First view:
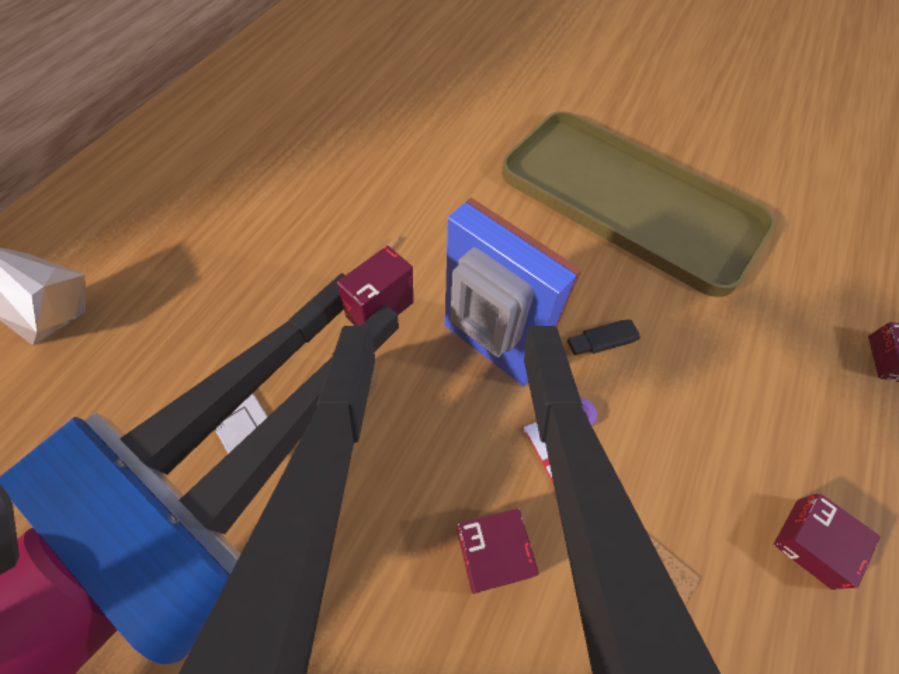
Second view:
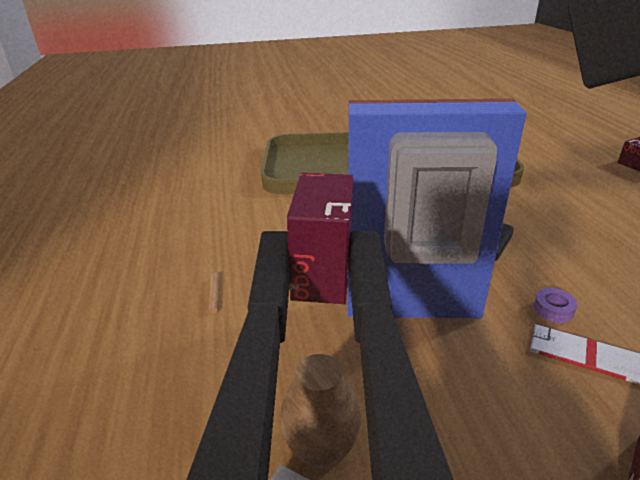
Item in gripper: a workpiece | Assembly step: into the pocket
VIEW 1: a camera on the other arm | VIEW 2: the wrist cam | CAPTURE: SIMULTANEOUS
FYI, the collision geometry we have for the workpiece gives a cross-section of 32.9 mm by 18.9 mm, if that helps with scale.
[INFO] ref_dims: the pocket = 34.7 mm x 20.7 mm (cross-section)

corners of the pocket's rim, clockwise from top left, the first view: [463, 285], [496, 309], [489, 343], [460, 321]
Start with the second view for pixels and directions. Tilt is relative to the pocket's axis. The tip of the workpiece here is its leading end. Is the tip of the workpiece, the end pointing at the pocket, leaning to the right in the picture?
Yes
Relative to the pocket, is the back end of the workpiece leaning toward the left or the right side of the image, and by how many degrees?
Toward the left side, 3 degrees
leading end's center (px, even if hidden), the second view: [326, 212]
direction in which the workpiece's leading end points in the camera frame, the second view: [0.10, -0.53, 0.84]
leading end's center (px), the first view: [401, 274]
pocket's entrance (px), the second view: [440, 212]
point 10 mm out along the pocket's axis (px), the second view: [444, 225]
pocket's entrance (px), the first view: [477, 316]
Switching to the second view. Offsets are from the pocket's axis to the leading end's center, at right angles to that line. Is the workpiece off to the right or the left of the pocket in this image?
The left
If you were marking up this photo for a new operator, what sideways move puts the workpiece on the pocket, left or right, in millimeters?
Right, 43 mm
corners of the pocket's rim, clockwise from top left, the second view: [417, 172], [473, 171], [460, 248], [410, 248]
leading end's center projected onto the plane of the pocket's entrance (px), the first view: [414, 263]
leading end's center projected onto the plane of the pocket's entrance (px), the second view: [327, 200]
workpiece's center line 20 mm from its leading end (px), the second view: [321, 241]
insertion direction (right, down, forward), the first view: [0.66, -0.64, 0.39]
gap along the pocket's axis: 10 mm
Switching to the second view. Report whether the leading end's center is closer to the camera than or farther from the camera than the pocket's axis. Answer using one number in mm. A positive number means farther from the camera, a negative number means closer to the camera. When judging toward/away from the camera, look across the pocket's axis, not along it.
-13
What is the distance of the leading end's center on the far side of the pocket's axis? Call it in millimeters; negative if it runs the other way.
-13
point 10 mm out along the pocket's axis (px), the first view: [464, 328]
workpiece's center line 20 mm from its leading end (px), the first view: [373, 296]
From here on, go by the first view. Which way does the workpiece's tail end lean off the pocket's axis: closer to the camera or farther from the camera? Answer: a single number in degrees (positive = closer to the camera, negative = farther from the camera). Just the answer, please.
0
